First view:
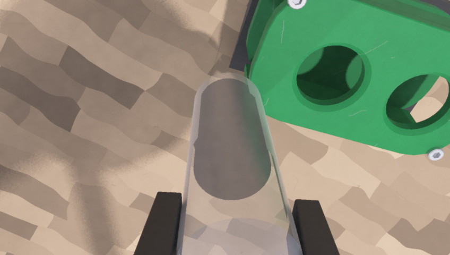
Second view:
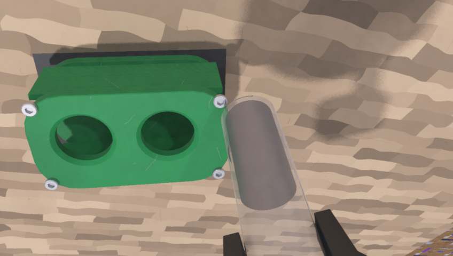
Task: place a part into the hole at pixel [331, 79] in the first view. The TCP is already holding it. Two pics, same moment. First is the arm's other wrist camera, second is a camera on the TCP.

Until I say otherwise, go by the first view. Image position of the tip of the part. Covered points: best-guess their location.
(227, 103)

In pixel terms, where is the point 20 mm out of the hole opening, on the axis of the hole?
(343, 106)

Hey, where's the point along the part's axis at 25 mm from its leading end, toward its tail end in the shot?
(230, 135)

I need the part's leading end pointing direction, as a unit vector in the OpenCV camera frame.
[-0.02, -0.46, 0.89]

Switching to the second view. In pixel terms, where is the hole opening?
(168, 136)

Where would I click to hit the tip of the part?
(248, 116)

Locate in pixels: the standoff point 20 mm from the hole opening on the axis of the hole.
(168, 162)

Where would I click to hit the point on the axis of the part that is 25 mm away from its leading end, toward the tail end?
(258, 155)

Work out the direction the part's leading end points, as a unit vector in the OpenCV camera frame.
[-0.13, -0.67, 0.73]

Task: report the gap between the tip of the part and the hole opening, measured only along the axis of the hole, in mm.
10.7

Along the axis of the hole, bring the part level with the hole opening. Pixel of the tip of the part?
(244, 104)

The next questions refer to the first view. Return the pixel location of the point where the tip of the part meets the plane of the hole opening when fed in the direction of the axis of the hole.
(228, 89)

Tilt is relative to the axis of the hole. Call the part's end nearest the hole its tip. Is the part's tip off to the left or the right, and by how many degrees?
The left, 4°

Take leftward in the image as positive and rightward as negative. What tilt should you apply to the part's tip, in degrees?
-4°

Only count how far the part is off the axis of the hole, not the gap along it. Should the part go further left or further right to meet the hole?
right

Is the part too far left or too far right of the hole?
left

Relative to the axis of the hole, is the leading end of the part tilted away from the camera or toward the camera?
Away

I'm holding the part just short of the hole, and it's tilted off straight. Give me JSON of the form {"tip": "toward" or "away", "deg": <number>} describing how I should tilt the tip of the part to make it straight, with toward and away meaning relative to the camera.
{"tip": "toward", "deg": 7}
